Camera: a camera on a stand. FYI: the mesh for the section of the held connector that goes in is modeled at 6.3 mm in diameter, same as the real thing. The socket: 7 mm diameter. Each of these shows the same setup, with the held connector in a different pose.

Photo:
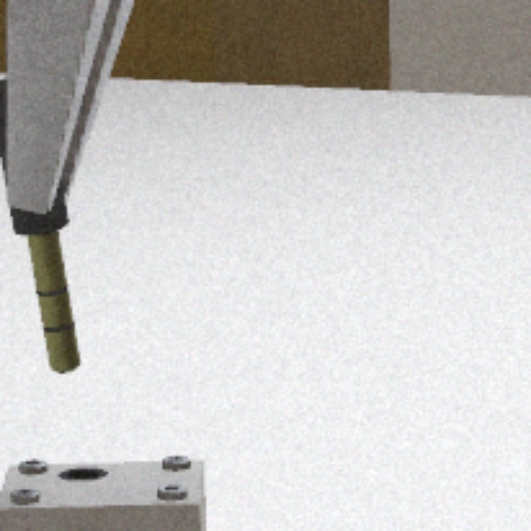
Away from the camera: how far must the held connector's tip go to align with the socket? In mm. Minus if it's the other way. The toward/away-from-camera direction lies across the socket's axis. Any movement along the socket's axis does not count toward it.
5
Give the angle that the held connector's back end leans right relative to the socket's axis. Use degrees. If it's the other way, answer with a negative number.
-7
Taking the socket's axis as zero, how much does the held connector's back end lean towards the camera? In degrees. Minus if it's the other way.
5
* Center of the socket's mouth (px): (83, 474)

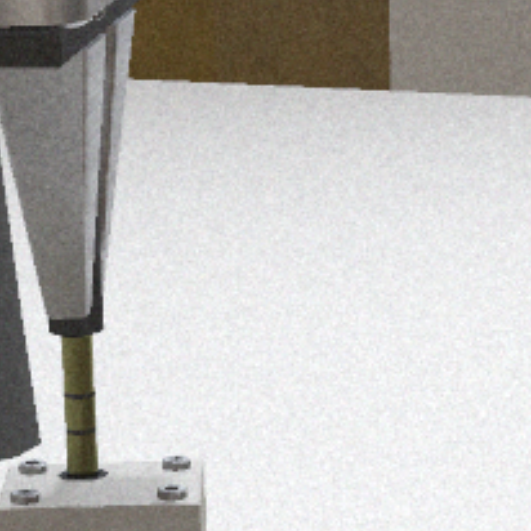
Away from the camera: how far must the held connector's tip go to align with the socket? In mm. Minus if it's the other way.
0
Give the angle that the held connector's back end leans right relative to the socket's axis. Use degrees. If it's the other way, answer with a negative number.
0
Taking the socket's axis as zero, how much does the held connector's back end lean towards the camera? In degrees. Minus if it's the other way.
0
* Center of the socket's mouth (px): (83, 474)

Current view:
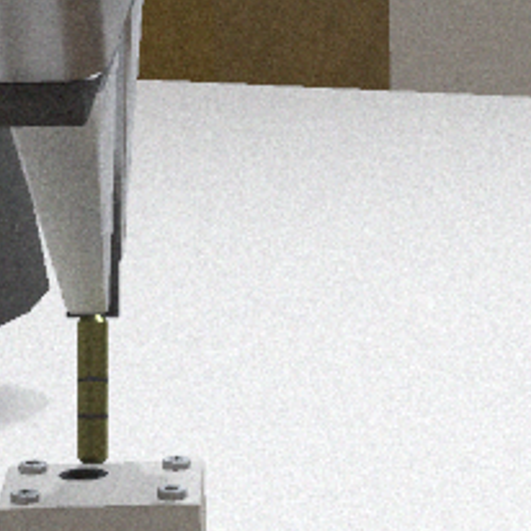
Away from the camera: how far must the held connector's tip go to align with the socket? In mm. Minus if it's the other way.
-5
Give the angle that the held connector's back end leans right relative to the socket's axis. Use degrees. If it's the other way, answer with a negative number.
3
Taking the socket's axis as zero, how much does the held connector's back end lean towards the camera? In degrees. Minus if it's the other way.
-18
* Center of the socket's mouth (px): (83, 474)

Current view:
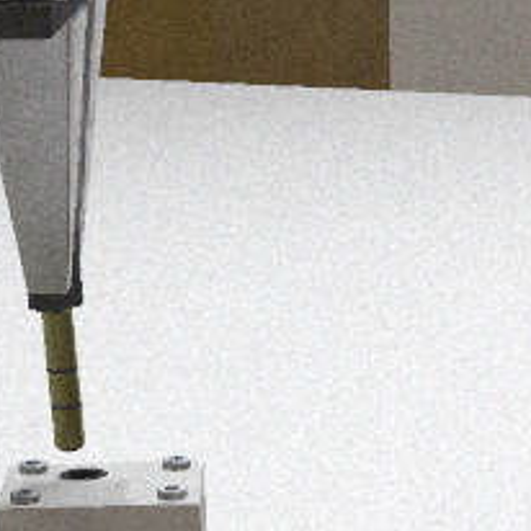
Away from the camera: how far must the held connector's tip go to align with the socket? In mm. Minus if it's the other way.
0
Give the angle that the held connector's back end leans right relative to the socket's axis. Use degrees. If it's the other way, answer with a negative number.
-3
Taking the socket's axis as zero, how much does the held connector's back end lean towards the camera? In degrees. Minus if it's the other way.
0
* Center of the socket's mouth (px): (83, 474)

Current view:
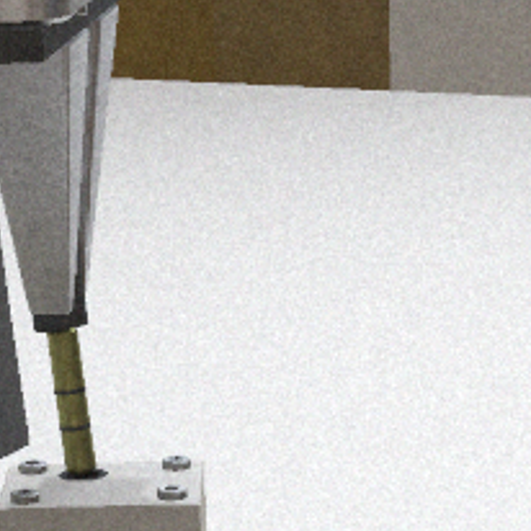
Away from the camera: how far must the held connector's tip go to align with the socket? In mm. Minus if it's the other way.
2
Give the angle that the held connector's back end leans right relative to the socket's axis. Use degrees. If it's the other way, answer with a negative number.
-5
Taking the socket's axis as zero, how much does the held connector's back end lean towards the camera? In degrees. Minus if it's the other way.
-4
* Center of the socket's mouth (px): (83, 474)
